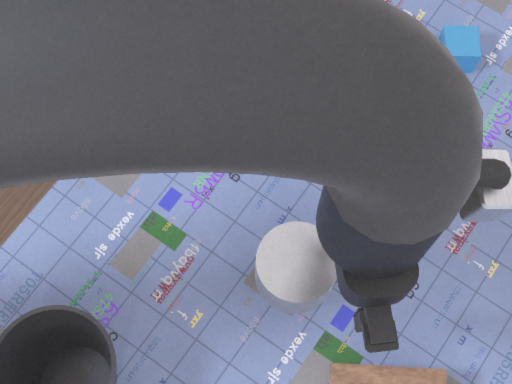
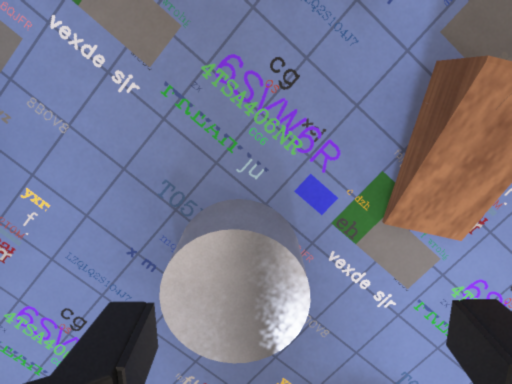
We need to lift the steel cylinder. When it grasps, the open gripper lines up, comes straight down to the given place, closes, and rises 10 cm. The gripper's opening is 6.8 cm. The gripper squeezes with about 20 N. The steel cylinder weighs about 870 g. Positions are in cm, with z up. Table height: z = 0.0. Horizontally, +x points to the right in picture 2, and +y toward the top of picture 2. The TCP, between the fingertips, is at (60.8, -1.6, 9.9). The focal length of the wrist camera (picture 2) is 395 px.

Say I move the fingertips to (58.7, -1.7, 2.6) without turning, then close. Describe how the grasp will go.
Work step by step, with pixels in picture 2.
Open fingertips: (149, 220) and (314, 218)
Their height above the table: 2.6 cm
Way in: clear.
The fingers overlap it by 1.4 cm from their tips.
They meet a corner or a slope.
That's too steep for friction to hold.
Answer: It slips out as the fingers close.

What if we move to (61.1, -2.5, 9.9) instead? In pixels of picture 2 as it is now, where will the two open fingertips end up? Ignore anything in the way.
(172, 356) and (456, 354)
